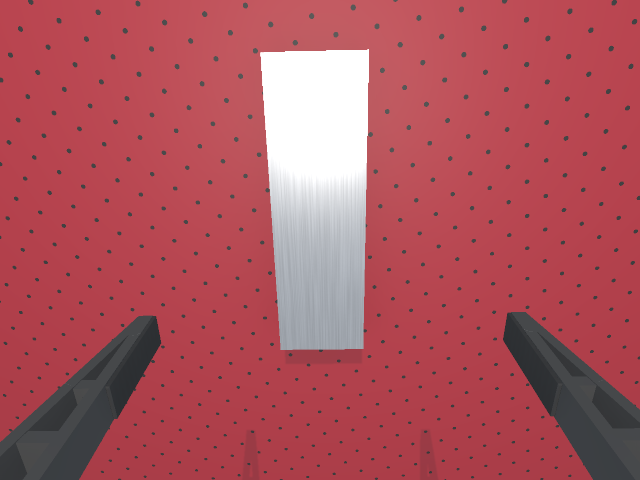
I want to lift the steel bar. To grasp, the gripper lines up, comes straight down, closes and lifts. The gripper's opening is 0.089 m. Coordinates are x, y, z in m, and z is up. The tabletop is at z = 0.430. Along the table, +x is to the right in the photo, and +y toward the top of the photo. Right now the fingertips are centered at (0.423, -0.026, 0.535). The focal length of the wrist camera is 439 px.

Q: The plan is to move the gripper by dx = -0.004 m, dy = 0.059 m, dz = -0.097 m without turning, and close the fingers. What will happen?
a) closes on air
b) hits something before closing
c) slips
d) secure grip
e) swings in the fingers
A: e

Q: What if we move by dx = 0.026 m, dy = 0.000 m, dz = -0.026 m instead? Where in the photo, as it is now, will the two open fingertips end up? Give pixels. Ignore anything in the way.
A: (270, 282) and (556, 279)

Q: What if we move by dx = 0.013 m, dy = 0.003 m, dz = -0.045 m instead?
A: (240, 250) and (496, 246)
